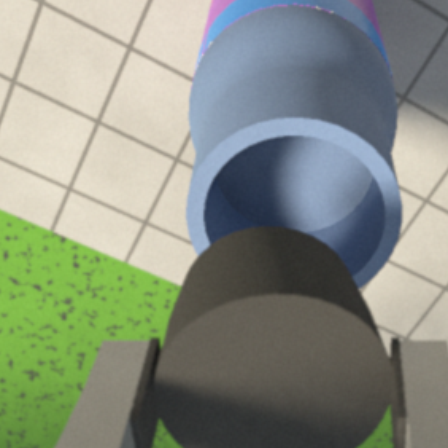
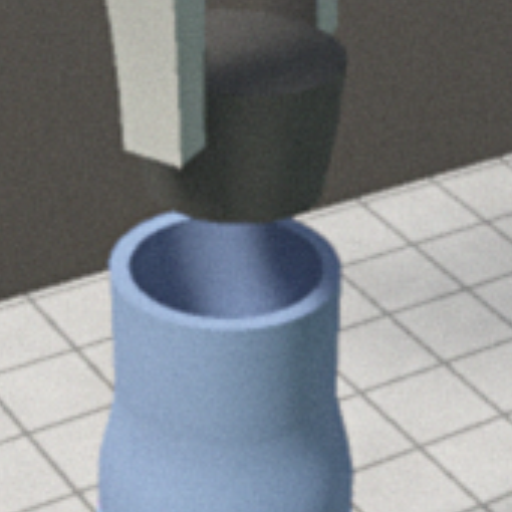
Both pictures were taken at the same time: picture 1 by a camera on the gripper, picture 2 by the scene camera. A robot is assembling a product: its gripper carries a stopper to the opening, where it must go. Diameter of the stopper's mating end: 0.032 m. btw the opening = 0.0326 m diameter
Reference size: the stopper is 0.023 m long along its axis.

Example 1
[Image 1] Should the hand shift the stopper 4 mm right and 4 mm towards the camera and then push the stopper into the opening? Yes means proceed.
No. Tilt the stopper's tail end 4° left, pivoting on its leading end. Then make that move, and guide it straight in.
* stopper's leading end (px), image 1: (268, 302)
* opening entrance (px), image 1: (295, 220)
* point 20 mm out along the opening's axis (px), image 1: (295, 284)
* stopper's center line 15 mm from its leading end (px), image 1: (272, 359)
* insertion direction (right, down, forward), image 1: [-0.04, -0.62, 0.79]
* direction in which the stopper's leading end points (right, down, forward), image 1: [-0.10, -0.60, 0.79]
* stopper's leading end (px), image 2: (234, 183)
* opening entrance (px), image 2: (226, 265)
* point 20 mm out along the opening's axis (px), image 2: (226, 160)
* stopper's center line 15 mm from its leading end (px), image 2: (236, 97)
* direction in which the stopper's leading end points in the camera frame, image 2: [-0.10, 0.84, 0.53]
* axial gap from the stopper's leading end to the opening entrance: 19 mm
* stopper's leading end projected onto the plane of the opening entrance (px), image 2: (234, 284)
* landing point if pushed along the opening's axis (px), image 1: (270, 240)

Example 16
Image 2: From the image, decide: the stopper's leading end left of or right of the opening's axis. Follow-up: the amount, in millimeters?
1 mm right

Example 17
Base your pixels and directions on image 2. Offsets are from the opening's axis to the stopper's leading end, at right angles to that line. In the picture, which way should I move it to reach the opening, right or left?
left
